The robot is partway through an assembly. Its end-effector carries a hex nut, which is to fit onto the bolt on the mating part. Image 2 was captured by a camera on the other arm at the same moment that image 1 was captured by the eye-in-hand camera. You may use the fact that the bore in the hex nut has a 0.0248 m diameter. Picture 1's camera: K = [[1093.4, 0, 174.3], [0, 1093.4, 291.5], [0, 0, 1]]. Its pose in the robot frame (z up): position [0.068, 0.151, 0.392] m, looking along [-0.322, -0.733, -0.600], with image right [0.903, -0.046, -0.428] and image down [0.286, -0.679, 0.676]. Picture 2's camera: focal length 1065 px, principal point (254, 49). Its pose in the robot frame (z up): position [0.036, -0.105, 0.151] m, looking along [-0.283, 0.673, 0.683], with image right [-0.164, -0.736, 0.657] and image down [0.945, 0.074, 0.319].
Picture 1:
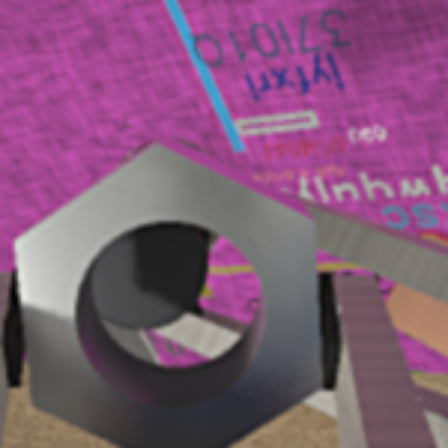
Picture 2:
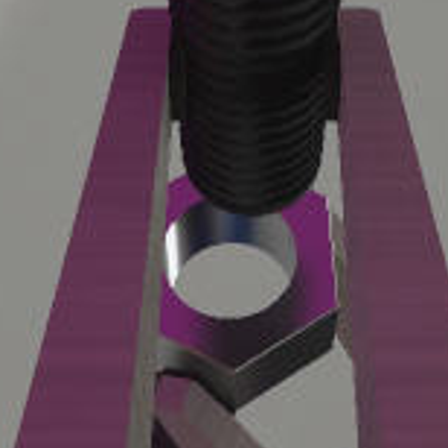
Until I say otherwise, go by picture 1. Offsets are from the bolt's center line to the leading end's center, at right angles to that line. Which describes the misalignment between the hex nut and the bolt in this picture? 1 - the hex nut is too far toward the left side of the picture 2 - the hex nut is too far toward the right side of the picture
2
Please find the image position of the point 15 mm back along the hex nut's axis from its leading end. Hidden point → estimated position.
(171, 306)
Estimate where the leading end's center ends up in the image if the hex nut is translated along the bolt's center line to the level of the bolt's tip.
(180, 257)
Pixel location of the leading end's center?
(175, 285)
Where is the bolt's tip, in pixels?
(141, 266)
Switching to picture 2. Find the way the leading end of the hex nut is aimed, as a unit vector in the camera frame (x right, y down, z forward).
[0.00, -0.60, -0.80]
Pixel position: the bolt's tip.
(252, 157)
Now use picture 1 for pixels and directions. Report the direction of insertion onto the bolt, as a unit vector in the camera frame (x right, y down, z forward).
[0.03, -0.19, 0.98]
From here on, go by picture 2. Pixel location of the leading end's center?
(229, 254)
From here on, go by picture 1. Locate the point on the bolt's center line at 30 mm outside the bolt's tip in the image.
(127, 301)
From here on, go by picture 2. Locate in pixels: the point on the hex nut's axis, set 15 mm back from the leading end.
(231, 288)
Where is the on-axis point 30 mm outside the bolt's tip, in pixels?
(251, 238)
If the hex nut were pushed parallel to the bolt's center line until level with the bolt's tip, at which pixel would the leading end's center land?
(228, 186)
